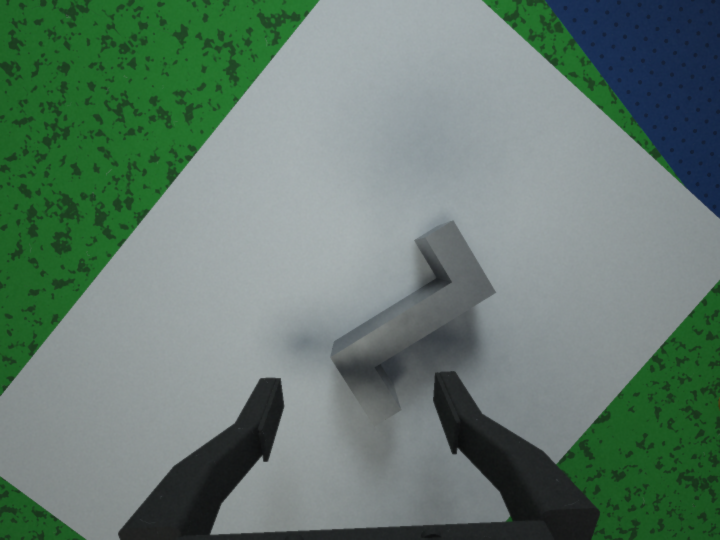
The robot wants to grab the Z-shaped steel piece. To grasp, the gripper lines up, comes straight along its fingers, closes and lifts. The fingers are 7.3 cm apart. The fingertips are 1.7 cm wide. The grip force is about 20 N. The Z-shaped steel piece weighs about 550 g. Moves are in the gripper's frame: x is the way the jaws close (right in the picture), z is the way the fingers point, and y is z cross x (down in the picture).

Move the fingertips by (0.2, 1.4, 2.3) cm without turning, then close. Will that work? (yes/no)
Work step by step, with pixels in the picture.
Open fingertips: (298, 382) and (424, 377)
Their height above the table: 1.5 cm
Way in: clear.
The fingers overlap it by 1.6 cm from their tips.
Width at the pads: 2.7 cm
Once gripped, the pads press on it head-on.
Weight: about 550 g
Center of mass: (408, 319)
The pads can hold that.
Answer: yes
